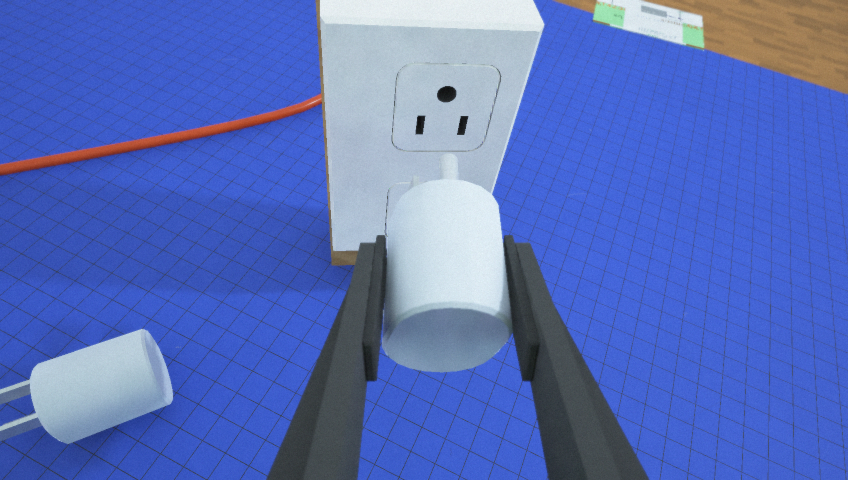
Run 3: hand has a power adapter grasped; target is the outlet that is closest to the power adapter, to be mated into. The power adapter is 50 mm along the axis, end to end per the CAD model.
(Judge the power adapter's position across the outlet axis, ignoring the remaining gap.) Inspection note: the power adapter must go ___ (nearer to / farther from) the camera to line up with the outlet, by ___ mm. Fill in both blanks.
Nearer to, 3.4 mm
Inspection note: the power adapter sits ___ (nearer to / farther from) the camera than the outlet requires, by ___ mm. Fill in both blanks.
Farther from, 3.4 mm
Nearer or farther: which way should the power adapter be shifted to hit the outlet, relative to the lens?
Nearer
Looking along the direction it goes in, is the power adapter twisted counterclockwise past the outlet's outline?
No.
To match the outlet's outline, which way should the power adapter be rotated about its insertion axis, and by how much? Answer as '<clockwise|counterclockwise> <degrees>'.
counterclockwise 11
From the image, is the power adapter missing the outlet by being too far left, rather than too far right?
Yes
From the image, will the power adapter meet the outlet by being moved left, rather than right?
No
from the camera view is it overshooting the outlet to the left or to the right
to the left
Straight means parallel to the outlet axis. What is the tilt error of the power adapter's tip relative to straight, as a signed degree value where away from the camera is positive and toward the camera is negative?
+2°
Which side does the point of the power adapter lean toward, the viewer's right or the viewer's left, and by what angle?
The viewer's right, 6°
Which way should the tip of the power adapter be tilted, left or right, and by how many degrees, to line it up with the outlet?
Left, 6 degrees
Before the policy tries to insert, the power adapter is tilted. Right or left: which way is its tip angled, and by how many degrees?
Right, 6 degrees
